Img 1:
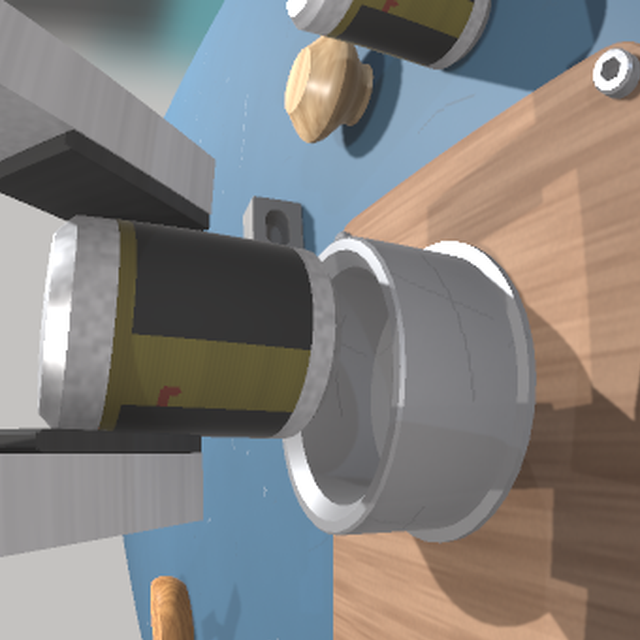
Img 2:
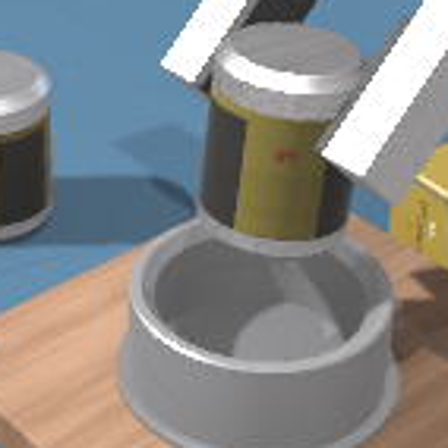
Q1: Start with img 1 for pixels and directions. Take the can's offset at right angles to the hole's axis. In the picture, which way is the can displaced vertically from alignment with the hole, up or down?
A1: Up
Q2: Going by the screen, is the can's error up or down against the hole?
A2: The error is up on the screen.
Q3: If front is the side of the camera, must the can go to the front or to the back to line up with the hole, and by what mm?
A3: To the back, 5.1 mm.
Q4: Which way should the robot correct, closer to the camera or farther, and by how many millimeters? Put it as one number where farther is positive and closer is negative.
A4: +5.1 mm
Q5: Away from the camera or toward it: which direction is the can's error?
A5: Toward the camera.
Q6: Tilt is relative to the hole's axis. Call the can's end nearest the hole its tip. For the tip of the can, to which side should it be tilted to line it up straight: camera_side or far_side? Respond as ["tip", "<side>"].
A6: ["tip", "camera_side"]
